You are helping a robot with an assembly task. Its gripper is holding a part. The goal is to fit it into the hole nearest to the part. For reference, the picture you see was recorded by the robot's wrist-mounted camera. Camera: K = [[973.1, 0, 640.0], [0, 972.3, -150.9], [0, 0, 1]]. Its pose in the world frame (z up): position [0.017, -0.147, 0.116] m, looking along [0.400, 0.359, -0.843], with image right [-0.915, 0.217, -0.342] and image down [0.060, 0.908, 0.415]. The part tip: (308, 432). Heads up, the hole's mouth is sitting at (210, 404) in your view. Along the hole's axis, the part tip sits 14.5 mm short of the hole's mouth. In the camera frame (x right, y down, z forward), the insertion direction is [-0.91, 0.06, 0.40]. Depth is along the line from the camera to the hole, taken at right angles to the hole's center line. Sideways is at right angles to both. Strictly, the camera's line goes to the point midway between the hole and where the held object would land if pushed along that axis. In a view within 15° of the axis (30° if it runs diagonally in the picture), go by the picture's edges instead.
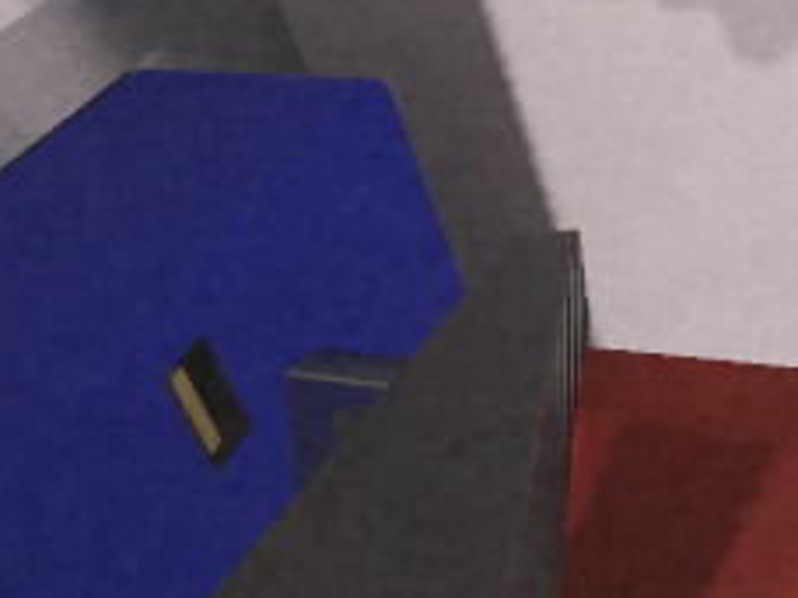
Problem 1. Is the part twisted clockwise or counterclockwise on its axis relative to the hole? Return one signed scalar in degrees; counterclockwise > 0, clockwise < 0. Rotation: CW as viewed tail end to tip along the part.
-24
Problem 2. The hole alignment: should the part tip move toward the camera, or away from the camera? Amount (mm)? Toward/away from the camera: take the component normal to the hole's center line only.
Away, 3.6 mm
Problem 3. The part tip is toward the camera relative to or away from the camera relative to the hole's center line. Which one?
Toward
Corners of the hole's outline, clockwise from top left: (204, 331), (253, 426), (216, 476), (163, 379)
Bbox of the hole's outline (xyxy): [163, 331, 253, 476]
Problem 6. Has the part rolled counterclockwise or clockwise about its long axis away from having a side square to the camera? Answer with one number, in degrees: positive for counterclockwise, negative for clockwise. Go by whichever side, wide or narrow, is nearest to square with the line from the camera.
+34
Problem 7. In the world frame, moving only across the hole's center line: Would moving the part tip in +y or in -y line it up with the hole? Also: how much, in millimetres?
+y, 2.9 mm
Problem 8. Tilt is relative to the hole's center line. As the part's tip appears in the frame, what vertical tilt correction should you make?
Tip tilted up
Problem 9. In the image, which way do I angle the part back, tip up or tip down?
Tip up
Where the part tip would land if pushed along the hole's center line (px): (180, 402)
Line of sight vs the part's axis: 51°
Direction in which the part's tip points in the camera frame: [-0.92, 0.11, 0.38]
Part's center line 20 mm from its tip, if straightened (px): (518, 480)
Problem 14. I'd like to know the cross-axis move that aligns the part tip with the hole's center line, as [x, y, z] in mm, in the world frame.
[0.0, 2.9, -2.2]
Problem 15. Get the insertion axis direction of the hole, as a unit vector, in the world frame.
[1.00, 0.00, 0.00]
